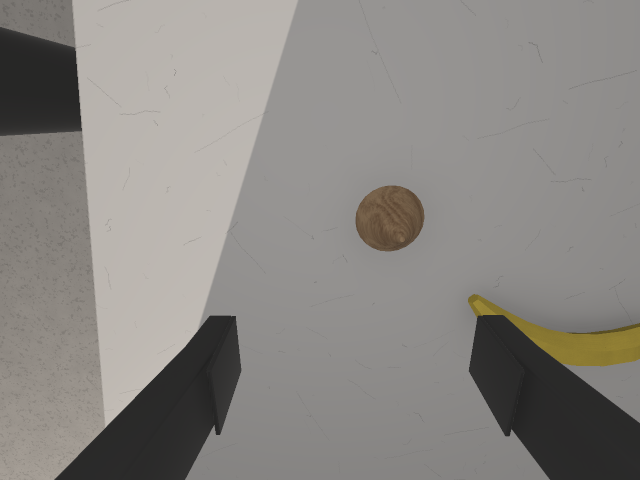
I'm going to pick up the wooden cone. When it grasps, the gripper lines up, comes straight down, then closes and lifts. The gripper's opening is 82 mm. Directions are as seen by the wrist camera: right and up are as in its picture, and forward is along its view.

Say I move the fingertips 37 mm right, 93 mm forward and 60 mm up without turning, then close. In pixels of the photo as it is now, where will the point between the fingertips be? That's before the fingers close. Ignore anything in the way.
[400, 202]

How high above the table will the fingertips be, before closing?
28 mm

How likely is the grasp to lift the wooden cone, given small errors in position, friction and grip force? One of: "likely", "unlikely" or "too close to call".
unlikely

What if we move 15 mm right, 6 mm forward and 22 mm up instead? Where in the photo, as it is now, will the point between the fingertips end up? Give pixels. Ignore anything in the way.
[393, 278]

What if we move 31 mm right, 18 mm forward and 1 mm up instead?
[427, 328]

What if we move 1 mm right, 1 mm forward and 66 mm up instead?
[356, 158]

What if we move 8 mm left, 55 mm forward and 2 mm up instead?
[328, 307]
